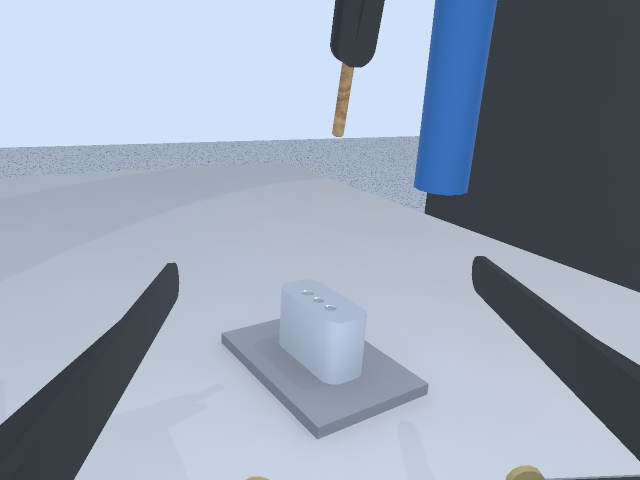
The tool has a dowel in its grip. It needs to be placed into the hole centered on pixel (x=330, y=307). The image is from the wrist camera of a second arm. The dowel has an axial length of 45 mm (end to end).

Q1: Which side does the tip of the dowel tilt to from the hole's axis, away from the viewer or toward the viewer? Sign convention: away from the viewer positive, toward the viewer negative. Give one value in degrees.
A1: 13

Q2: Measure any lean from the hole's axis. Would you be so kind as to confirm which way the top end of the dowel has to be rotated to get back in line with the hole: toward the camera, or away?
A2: Away

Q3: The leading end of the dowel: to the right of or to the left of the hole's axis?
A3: left

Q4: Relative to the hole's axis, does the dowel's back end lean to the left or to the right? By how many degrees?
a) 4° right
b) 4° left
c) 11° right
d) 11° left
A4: a

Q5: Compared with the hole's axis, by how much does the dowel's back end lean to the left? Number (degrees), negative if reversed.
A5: -4
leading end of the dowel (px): (337, 135)
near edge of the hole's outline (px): (330, 310)
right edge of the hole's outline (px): (336, 308)
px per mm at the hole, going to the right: 2.5
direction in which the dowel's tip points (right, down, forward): [-0.13, 0.85, 0.51]
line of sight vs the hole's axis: 65°
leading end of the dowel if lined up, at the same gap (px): (343, 137)
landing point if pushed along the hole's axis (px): (325, 304)
